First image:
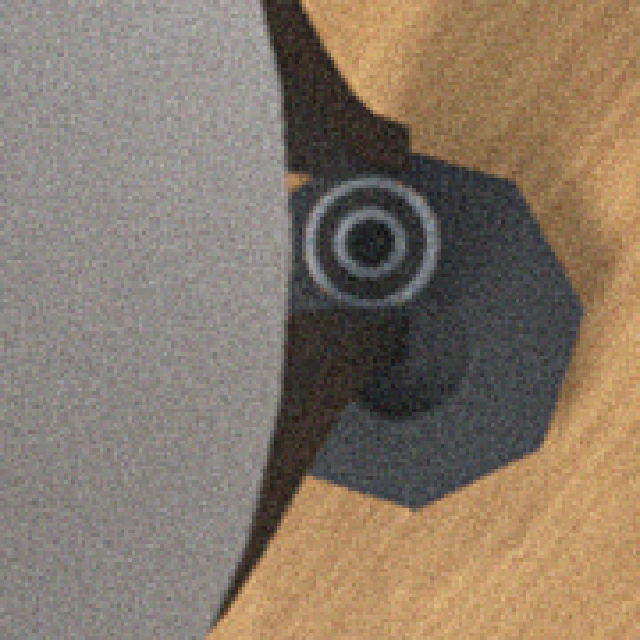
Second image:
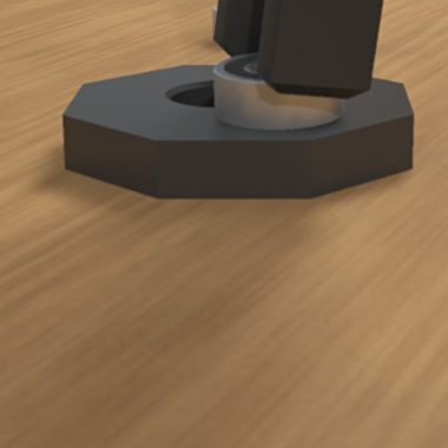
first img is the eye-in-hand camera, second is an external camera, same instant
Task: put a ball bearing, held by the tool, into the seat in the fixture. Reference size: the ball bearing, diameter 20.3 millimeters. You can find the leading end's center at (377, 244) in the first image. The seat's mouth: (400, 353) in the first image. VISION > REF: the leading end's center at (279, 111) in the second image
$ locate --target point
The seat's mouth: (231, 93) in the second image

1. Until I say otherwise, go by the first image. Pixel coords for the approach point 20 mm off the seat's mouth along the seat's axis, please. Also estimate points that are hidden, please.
(377, 369)
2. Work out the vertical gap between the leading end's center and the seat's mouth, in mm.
0.6 mm
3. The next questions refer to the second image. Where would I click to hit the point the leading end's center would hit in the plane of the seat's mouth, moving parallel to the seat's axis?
(279, 115)
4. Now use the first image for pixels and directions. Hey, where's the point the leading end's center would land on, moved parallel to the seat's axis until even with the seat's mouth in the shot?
(377, 244)
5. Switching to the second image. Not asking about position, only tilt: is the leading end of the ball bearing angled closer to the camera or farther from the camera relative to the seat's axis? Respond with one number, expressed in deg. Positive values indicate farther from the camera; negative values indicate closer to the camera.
2
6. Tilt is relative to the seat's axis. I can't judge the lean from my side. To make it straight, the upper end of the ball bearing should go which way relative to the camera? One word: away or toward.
away
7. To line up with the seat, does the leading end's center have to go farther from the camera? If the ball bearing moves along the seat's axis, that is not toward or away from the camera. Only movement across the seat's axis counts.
yes
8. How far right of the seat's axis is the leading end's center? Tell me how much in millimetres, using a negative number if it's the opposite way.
7.9
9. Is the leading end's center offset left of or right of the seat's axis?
right
